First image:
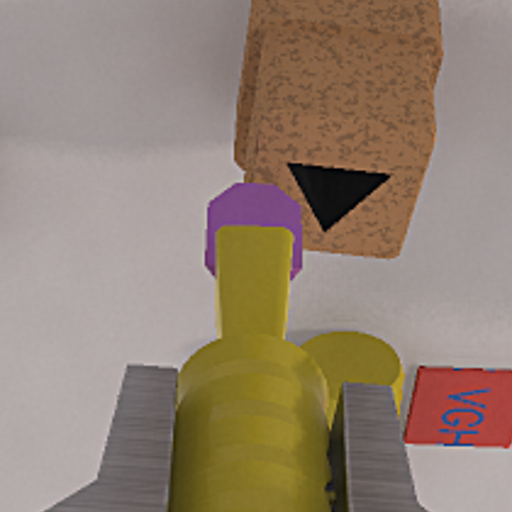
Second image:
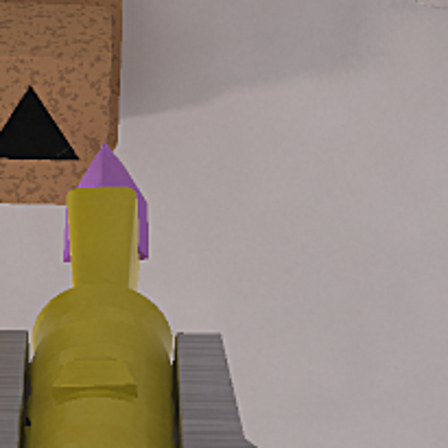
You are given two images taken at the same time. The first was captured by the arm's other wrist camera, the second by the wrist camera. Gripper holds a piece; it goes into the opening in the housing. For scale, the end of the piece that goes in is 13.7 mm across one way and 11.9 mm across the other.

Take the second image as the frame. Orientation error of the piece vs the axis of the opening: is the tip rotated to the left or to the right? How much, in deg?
0.3° right

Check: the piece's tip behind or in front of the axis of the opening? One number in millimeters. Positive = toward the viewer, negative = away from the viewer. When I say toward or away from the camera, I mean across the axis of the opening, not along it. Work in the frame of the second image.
-1.2

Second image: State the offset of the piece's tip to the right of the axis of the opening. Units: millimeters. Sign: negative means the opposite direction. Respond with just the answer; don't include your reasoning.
12.8

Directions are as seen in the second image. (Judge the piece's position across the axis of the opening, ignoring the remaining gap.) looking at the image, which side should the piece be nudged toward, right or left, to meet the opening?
left

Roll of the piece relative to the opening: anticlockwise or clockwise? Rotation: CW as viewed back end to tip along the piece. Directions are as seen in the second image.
Anticlockwise

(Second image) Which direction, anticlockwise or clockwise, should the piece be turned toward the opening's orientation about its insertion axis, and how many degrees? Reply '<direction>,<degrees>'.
clockwise,5.2

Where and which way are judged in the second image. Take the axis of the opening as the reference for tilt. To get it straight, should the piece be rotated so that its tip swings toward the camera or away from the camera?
Away from the camera

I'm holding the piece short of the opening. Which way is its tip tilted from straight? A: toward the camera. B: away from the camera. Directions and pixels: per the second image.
A
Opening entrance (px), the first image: (334, 190)
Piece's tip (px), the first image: (254, 191)
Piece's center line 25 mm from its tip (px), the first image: (252, 306)
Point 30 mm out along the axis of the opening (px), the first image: (335, 340)
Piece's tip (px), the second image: (105, 157)
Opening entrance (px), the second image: (31, 135)
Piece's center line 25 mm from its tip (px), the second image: (104, 260)
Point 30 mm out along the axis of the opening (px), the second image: (22, 243)
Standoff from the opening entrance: 3.8 mm
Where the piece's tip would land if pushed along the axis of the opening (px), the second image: (105, 145)
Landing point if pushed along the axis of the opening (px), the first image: (255, 174)
